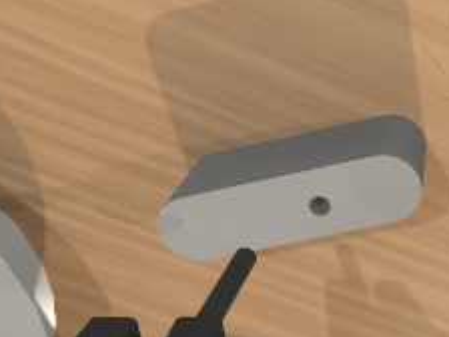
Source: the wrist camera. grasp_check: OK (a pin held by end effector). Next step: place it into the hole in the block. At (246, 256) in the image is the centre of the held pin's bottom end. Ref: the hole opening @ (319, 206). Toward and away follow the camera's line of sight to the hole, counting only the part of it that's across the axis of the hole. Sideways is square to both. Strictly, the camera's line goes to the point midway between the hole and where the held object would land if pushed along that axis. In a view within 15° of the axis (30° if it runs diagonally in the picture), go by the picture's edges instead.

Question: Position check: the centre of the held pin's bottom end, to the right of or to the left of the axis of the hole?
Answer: left

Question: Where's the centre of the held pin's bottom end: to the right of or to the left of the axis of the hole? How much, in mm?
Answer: 10.1 mm left

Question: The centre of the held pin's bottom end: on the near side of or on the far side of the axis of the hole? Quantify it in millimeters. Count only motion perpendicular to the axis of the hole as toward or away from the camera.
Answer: 6.0 mm to the far side

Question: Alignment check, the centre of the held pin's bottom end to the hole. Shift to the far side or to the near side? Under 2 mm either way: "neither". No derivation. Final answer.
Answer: near side

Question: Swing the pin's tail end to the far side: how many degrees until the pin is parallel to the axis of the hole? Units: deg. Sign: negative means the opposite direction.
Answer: -5

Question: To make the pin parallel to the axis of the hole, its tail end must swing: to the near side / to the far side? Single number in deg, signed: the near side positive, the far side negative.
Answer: 5
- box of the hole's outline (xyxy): [309, 196, 330, 215]
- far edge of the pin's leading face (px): (243, 264)
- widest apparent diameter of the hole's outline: 22 px
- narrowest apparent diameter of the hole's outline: 19 px
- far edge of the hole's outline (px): (316, 215)
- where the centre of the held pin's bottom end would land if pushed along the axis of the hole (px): (268, 210)
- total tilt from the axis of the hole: 6°
